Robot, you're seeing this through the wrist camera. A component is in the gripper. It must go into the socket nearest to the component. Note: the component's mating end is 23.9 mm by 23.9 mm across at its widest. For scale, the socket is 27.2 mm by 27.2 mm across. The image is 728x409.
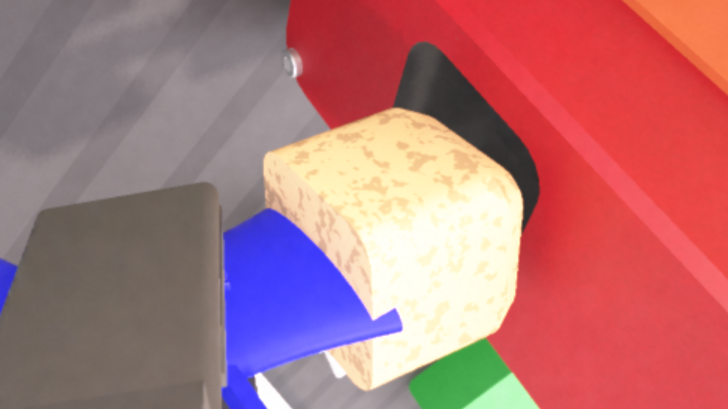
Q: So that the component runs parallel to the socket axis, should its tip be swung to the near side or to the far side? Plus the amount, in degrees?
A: 0°
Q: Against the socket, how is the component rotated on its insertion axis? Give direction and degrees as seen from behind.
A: Anticlockwise 19°
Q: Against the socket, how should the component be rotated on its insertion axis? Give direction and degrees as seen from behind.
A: Clockwise 19°
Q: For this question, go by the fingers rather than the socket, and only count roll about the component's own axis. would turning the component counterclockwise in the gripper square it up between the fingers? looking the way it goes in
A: yes
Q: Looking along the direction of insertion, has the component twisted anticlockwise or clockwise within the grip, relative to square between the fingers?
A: clockwise
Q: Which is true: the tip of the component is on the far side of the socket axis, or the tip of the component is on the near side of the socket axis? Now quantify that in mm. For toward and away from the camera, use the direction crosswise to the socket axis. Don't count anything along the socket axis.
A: 4.0 mm to the near side
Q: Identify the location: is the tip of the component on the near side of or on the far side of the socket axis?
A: Near side
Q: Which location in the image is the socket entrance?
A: x=453, y=163
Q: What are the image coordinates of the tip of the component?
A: x=464, y=208
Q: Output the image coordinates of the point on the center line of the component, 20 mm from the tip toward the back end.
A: x=329, y=263
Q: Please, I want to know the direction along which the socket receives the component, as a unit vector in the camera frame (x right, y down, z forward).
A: [0.90, -0.29, 0.32]
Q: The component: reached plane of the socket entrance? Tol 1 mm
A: No
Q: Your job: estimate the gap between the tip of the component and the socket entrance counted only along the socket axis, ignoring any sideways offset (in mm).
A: 3.8
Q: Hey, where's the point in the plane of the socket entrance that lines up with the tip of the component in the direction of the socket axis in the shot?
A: x=488, y=198
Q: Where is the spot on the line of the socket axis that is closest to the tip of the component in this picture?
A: x=430, y=172
